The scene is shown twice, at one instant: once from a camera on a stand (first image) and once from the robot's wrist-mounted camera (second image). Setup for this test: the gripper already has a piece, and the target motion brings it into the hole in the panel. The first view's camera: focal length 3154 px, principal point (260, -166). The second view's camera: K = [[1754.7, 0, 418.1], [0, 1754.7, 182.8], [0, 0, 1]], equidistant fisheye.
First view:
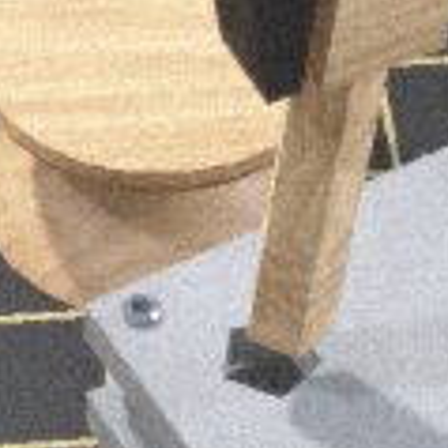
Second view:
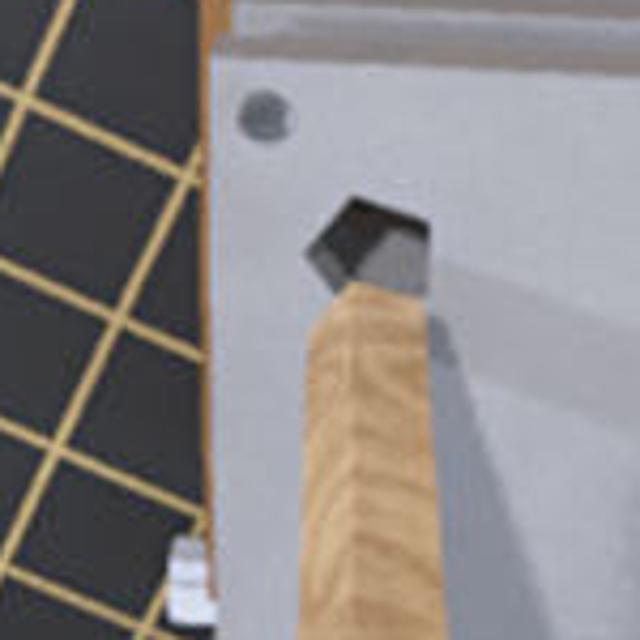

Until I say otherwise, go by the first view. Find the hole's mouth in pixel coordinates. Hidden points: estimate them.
(269, 356)

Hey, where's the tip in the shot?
(286, 324)

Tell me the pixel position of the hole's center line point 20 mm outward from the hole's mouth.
(273, 254)

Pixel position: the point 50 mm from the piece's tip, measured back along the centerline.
(337, 60)

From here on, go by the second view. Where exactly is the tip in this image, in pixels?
(370, 329)

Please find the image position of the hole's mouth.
(372, 256)

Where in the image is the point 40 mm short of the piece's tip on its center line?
(376, 603)

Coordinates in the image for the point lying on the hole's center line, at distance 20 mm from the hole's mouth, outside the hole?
(363, 350)

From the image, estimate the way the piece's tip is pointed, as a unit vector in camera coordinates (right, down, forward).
[-0.03, -0.46, 0.89]

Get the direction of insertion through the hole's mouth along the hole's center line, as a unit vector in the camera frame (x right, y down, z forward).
[0.02, -0.38, 0.92]

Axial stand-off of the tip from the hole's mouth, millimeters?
9.6 mm

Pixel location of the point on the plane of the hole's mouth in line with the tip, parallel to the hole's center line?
(374, 285)

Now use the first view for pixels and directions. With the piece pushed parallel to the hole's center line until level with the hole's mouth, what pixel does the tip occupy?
(284, 372)

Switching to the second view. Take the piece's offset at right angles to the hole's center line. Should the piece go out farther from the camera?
No

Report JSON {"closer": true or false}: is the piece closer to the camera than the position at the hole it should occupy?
{"closer": false}

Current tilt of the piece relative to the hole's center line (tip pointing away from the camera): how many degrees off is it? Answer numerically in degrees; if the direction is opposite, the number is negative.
-4

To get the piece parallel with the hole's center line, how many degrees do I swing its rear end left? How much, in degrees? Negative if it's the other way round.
4

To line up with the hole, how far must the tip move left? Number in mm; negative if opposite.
0.5

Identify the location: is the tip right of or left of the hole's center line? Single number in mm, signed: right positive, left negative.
0.5

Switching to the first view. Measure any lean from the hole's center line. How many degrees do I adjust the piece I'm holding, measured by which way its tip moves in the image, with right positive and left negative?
5°

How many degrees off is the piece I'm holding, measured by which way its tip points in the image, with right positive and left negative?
-5°

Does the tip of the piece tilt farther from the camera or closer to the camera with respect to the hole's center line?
farther
